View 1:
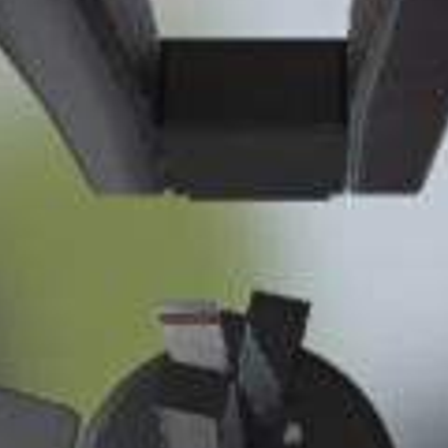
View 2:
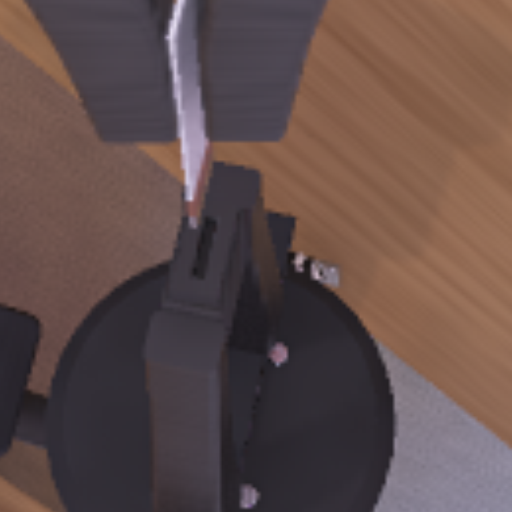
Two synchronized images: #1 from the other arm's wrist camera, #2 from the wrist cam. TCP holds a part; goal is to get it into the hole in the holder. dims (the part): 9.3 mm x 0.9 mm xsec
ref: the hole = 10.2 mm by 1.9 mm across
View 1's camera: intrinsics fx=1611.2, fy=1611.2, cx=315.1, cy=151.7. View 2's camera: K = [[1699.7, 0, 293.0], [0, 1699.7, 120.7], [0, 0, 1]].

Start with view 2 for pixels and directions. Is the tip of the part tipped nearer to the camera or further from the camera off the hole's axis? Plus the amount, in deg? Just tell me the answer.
0.1° further

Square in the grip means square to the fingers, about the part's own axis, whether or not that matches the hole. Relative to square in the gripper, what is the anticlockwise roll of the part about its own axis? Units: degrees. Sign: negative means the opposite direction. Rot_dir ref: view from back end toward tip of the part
-13.0

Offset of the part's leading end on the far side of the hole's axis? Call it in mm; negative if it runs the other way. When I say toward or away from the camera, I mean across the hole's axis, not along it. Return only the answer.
-14.6

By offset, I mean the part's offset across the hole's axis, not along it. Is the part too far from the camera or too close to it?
Too close to the camera, by 14.6 mm.
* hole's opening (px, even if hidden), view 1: (260, 170)
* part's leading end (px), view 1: (186, 303)
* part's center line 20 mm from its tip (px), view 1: (195, 339)
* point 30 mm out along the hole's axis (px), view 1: (267, 255)
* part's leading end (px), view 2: (202, 192)
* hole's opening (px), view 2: (204, 246)
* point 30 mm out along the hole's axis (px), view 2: (198, 184)
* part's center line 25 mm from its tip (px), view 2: (194, 115)
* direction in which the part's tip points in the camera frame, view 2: [-0.02, 0.37, 0.93]
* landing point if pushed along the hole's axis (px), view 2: (216, 333)
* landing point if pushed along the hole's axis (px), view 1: (143, 130)
